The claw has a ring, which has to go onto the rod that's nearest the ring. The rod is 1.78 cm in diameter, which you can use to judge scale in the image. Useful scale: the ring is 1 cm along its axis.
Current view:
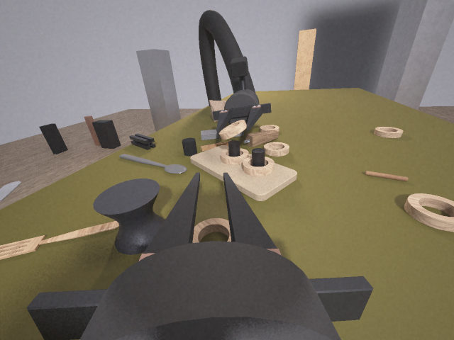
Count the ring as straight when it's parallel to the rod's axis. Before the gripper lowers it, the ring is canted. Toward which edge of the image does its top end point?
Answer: Left
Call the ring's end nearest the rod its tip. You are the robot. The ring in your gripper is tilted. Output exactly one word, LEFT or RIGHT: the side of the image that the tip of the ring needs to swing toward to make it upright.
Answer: LEFT
